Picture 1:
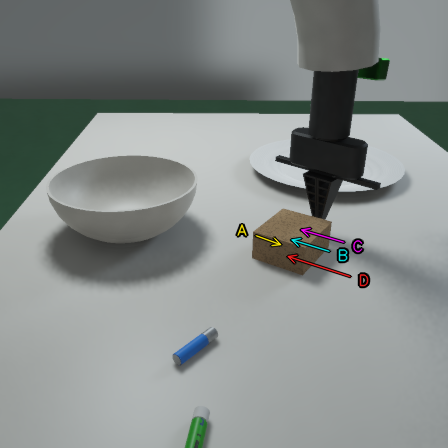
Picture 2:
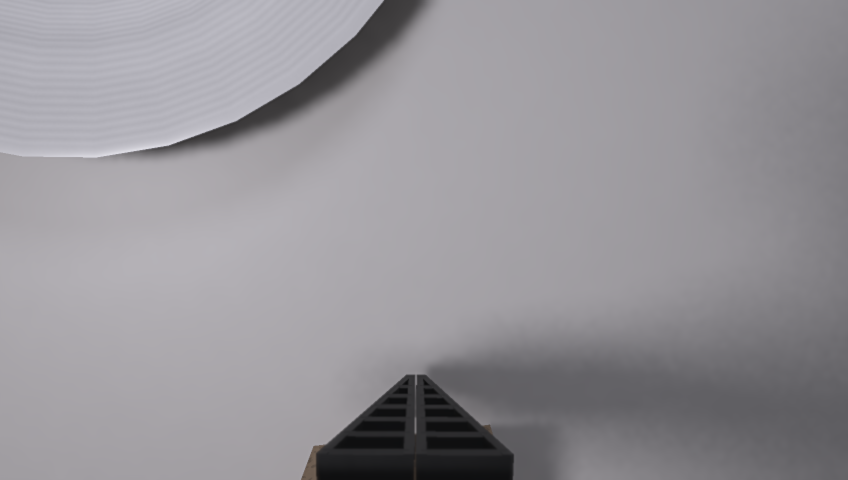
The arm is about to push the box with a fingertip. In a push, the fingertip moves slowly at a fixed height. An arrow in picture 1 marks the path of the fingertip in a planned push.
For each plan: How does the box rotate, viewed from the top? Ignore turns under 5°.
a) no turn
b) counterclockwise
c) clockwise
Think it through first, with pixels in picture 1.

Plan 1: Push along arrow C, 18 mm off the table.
Center of mass: (292, 239)
Path: (343, 242) to (301, 230)
Looking along the push, its line passes 24 mm right of the center of mass.
Pushing on the right turns it counterclockwise.
Answer: b
